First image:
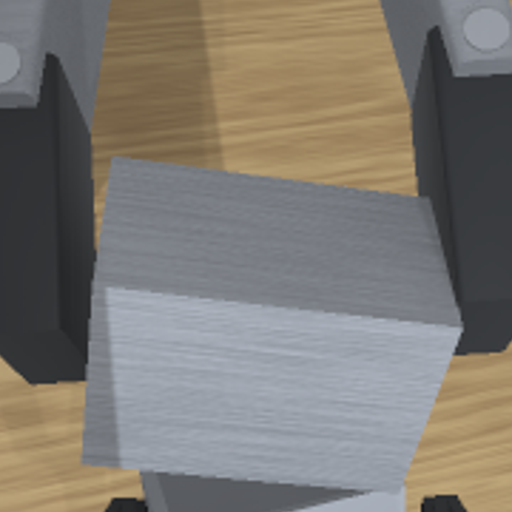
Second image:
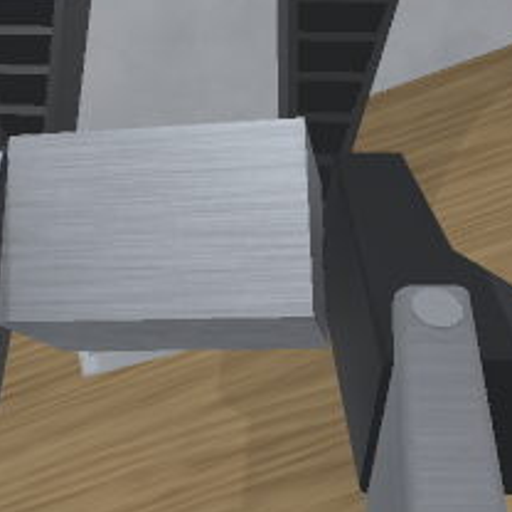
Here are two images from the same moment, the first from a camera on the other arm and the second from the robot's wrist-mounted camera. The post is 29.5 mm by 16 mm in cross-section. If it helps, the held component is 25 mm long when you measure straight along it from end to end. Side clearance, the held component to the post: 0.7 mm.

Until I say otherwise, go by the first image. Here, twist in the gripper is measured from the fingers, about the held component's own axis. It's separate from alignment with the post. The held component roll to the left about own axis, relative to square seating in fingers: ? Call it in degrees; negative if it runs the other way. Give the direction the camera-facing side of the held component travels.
1

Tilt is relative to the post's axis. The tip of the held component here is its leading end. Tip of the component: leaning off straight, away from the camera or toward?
Away

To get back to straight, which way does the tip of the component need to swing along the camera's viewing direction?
Toward the camera

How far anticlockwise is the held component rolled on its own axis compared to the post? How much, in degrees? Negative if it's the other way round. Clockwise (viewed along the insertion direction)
-14

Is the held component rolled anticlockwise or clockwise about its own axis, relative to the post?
Clockwise
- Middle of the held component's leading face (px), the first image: (242,410)
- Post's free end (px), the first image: (267,471)
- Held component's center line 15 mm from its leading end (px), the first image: (263,313)
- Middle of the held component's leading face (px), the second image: (193,267)
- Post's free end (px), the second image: (176,273)
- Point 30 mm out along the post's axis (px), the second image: (179,263)
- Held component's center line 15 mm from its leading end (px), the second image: (169,240)
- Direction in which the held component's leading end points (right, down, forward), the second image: [0.22, 0.41, 0.89]
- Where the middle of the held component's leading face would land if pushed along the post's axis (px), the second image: (191,269)
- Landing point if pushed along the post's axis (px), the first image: (249,475)

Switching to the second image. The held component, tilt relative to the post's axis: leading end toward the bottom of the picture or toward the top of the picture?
Down

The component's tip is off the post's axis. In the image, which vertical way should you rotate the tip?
Up
